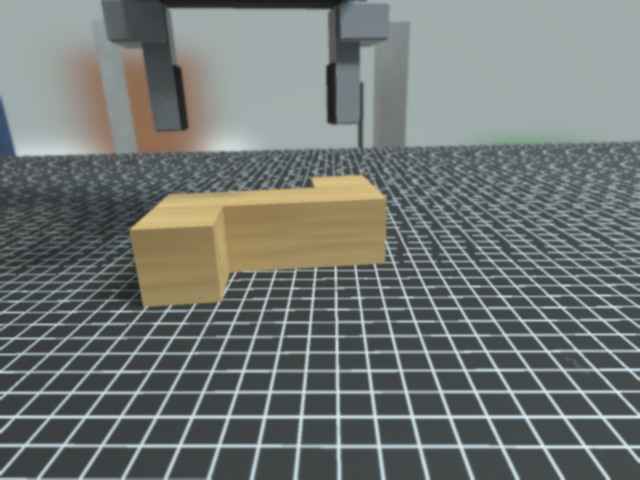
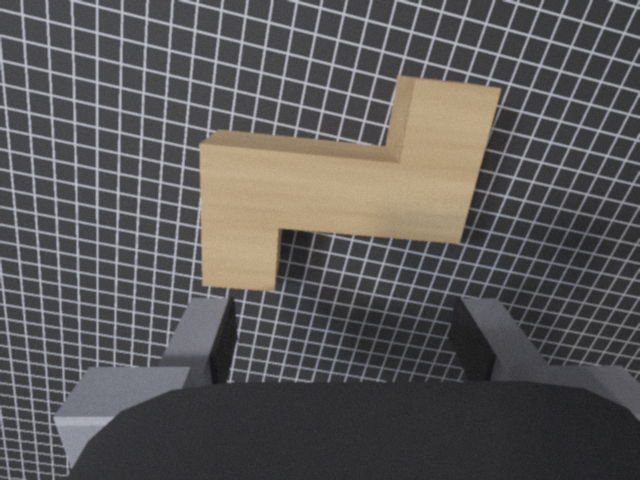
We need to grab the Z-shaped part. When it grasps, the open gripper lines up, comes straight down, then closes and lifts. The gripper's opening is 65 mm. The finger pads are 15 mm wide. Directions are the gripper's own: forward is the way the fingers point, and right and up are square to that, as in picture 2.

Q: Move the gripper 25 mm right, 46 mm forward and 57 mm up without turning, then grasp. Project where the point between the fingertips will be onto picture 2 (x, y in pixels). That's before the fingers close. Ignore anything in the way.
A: (411, 104)

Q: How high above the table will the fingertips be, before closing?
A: 7 mm

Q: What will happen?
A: It's held firmly, and lifts cleanly.

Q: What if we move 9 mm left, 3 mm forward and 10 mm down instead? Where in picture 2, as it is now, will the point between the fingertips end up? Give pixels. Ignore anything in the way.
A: (315, 339)

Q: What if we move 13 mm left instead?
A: (300, 317)

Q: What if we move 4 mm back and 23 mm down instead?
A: (342, 385)

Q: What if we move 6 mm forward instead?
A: (343, 306)

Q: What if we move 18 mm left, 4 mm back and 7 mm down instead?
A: (283, 346)

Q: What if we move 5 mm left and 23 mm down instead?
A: (326, 376)
